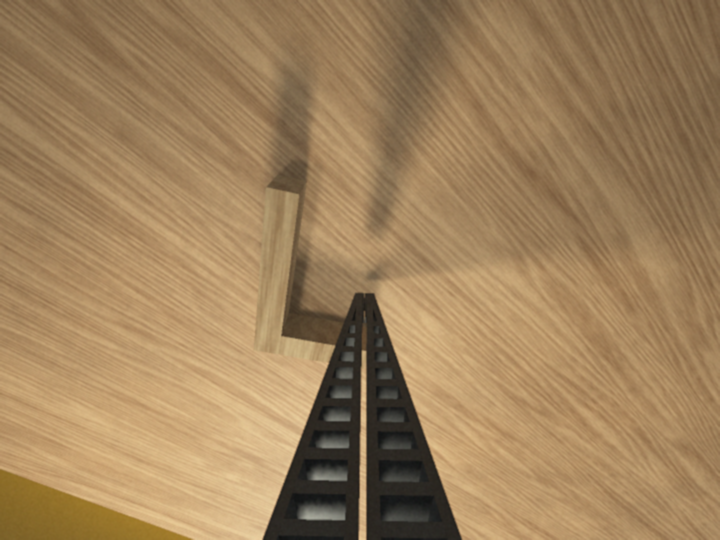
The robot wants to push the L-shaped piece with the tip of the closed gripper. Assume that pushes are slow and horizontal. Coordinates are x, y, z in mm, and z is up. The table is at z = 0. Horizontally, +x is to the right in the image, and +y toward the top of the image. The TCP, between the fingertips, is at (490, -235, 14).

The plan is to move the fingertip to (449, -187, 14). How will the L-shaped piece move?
It slides, and turns counterclockwise by about 15° (seen from above).

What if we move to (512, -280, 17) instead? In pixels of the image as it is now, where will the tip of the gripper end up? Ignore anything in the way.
(400, 360)

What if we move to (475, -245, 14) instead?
(337, 311)

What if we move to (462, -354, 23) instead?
(323, 442)
